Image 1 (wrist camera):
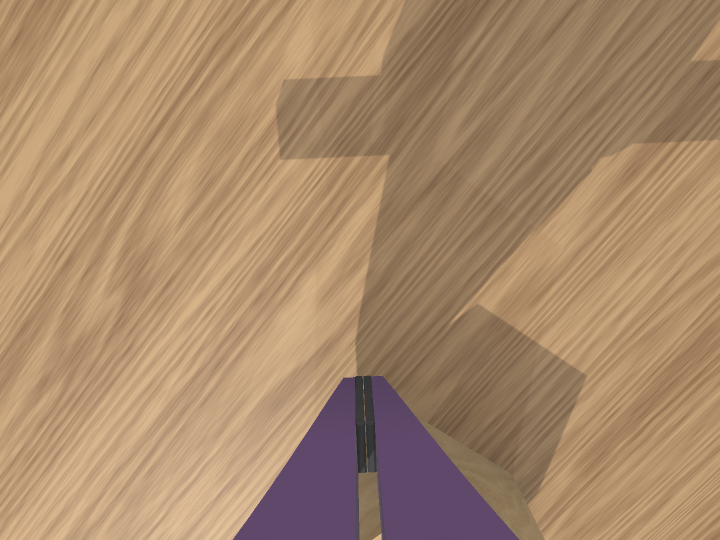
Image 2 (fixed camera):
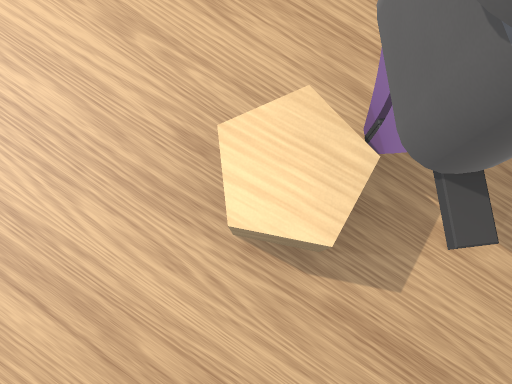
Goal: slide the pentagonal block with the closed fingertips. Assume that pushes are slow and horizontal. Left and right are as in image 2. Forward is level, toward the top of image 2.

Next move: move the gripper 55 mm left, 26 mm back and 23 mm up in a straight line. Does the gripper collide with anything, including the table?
Yes.
